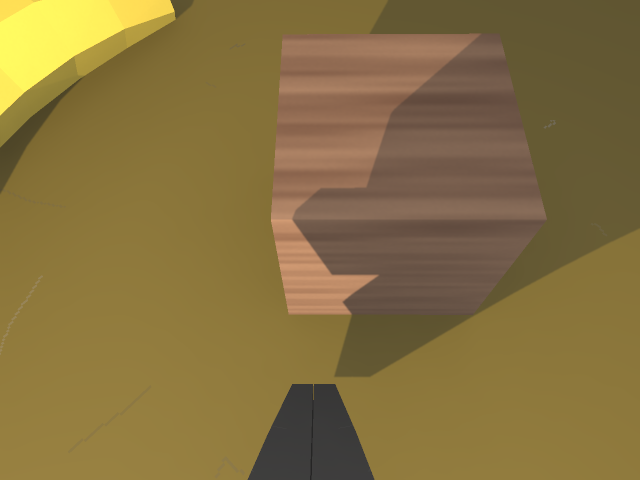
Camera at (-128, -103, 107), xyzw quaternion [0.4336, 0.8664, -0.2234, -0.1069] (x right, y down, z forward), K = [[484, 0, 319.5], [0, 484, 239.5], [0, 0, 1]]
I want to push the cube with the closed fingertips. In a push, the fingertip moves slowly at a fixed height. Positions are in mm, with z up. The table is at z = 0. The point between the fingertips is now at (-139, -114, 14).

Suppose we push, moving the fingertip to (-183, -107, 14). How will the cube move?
It slides, and turns counterclockwise by about 25° (seen from above).
